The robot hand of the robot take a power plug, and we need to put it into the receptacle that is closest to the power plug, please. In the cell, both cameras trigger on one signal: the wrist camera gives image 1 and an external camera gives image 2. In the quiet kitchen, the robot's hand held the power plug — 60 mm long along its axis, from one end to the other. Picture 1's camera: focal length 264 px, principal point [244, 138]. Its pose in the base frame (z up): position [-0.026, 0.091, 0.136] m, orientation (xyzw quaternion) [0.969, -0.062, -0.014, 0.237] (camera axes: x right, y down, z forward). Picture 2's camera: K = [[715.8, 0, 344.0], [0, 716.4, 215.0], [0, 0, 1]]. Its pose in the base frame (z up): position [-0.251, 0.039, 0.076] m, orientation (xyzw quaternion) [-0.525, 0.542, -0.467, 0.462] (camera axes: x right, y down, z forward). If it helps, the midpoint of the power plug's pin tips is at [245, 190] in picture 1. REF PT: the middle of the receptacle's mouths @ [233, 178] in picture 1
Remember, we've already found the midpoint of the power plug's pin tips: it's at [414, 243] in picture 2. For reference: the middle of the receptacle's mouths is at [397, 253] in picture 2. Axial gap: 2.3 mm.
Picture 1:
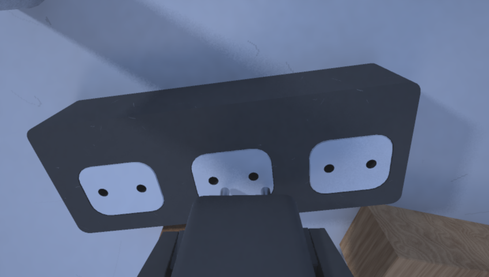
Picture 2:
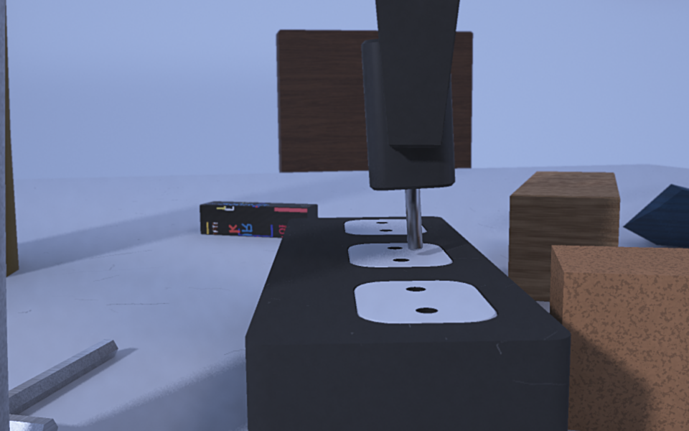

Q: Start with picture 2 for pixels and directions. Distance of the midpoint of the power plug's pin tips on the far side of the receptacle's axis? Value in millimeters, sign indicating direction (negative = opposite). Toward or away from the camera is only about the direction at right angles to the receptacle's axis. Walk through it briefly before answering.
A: Picture 2: tip at [414, 243], receptacle at [397, 253]
Picture 1: tip at [245, 190], receptacle at [233, 178]
Let g be the gap along the axis, d the offset away from picture 2's camera, and s the offset to the right in picture 2
s ≈ 5.1 mm
In picture 2 it looks 3.3 mm out along the axis: 0.98 g + 0.19 d = 3.3
In picture 1 it looks 5.9 mm across the axis (right is positive): 1.0 d + 0.08 s = 5.9
Solving: g = 2.3 mm, d = 5.5 mm
Final answer: +5.5
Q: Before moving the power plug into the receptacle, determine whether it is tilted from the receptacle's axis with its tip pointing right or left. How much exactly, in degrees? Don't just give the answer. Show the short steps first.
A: Tip at [414, 243]
20 mm back along its center line: [411, 178]
If it were straight, that would be at [415, 178]
The difference has a component of 3.5 px left
At about 3.31 px/mm, that's 3.5 / 3.31 = 1.1 mm
Its rear end leans asin(1.1 / 20) = 3° that way, so its tip points right
Final answer: right, 3°
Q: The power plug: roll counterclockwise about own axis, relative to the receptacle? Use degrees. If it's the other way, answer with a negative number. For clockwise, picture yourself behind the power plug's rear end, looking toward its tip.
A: -6
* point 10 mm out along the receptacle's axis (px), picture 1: [232, 192]
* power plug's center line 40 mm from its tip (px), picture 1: [244, 261]
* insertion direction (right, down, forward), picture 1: [0.00, -0.46, 0.89]
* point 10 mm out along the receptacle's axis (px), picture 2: [397, 220]
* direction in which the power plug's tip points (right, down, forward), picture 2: [0.06, 0.99, 0.15]
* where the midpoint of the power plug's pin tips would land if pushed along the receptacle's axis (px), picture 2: [414, 250]
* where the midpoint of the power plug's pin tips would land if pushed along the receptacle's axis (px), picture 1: [245, 187]
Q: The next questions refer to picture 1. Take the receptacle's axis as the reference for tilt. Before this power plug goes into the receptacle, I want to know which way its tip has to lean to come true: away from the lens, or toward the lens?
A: Toward the lens
